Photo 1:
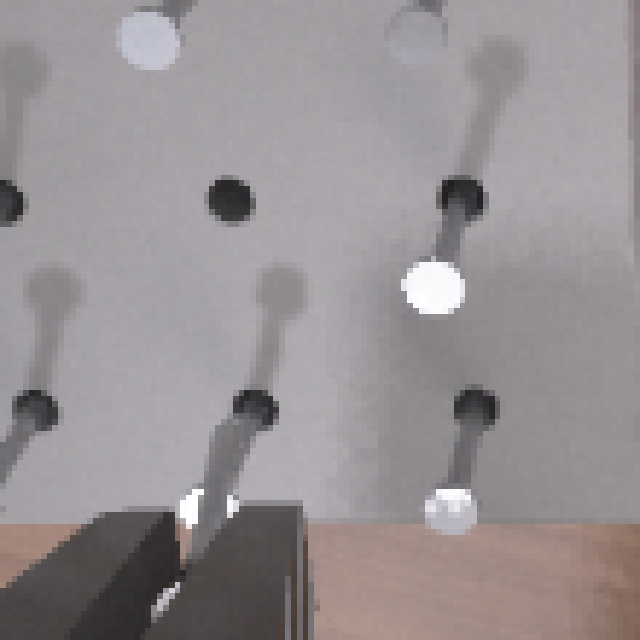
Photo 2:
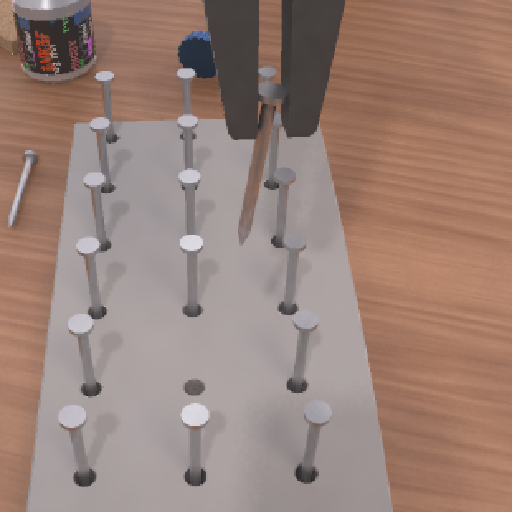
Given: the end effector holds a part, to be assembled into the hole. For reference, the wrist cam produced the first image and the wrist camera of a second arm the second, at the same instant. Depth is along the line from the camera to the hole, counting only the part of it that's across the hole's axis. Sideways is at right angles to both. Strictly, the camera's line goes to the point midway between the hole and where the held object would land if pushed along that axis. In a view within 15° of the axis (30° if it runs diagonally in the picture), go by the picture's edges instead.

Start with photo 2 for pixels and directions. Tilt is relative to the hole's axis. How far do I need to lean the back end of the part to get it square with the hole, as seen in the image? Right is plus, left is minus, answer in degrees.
-7°
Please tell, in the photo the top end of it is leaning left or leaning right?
right
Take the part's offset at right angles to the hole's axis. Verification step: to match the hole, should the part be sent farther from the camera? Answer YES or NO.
YES
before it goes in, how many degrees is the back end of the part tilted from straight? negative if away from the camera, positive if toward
-2°
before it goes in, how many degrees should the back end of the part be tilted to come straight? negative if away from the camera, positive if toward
+2°
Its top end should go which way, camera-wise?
Toward the camera.
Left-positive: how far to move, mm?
7.5 mm
